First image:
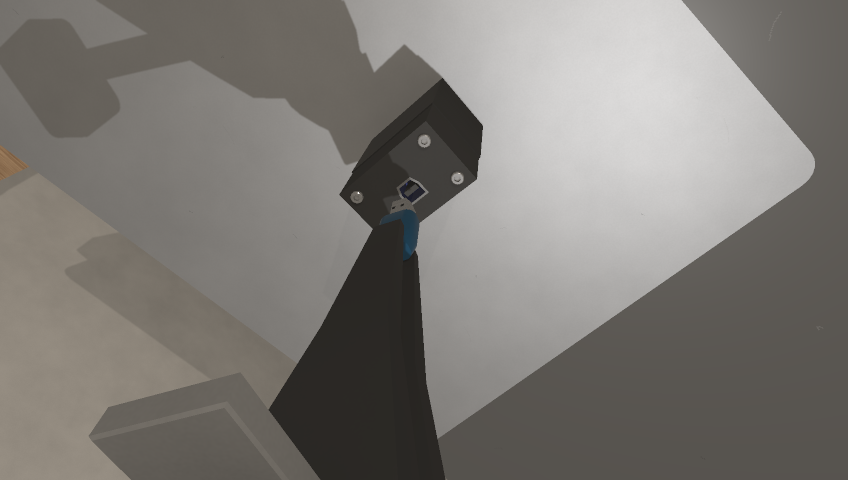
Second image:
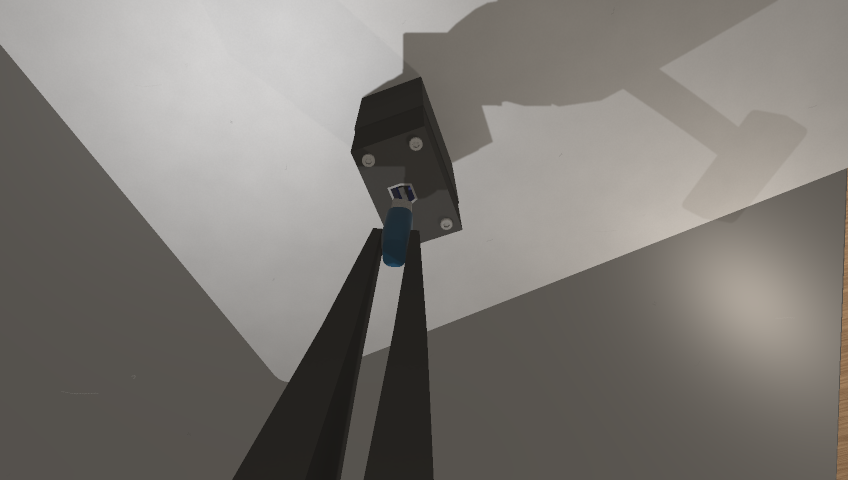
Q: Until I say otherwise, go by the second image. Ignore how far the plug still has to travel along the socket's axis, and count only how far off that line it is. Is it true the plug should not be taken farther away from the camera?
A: No

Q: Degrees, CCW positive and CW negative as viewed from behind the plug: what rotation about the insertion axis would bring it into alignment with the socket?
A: 21°

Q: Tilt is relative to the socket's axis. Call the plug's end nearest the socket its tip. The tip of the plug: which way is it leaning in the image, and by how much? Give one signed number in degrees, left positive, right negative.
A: -5°

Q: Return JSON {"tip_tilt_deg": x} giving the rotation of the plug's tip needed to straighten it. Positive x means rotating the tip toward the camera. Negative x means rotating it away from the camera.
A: {"tip_tilt_deg": -2}

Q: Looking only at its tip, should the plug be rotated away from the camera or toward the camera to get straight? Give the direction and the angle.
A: Away from the camera, 2°

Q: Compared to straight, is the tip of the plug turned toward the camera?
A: Yes
